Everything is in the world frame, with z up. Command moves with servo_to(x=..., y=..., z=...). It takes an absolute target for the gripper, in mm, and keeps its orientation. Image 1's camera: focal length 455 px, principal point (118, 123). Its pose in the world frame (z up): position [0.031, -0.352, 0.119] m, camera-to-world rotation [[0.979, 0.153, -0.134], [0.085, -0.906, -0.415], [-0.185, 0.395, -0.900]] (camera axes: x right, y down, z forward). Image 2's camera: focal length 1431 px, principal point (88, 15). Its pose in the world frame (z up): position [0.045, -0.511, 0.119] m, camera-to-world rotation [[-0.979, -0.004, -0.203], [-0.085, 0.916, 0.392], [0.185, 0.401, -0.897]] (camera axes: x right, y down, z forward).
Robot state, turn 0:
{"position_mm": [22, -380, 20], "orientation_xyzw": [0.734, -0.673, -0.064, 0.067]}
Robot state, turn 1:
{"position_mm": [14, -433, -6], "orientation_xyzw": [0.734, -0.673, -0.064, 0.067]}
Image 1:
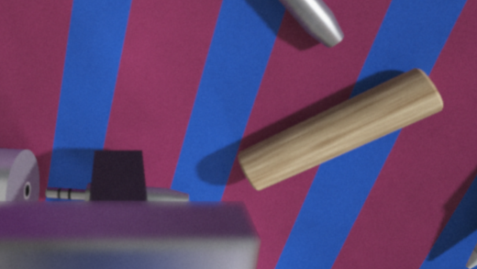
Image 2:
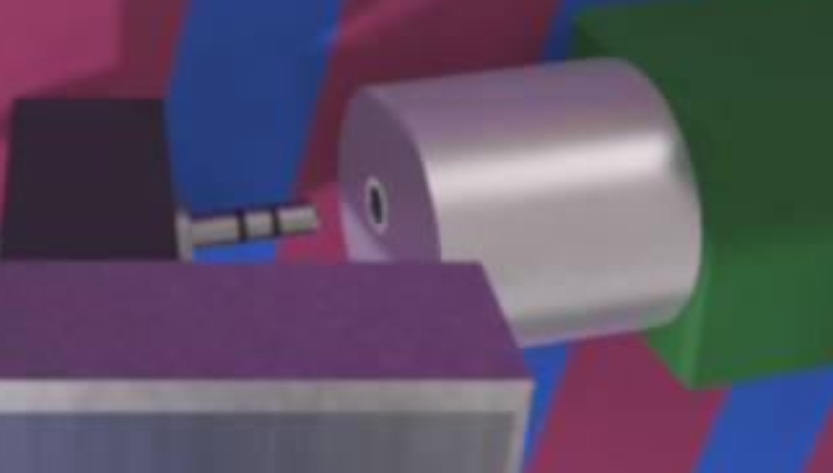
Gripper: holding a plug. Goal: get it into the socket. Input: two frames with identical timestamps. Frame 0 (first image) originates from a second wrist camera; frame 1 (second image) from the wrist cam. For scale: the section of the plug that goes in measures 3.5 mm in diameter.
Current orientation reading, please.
[0.734, -0.673, -0.064, 0.067]
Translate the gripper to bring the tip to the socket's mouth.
servo_to(x=7, y=-434, z=-6)
